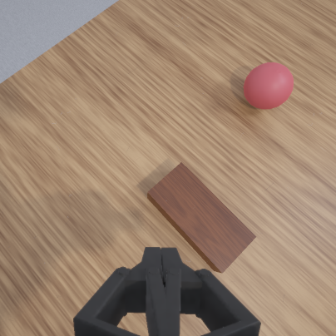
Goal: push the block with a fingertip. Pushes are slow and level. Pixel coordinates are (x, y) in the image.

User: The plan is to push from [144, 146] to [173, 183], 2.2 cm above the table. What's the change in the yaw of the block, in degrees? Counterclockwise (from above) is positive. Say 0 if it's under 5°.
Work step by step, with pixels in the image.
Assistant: In the image, it goes mostly down.
The center of mass is at [197, 215].
The push's line passes through the center of mass.
Pushing down, through the center of mass, slides it with almost no turn.
Answer: 0
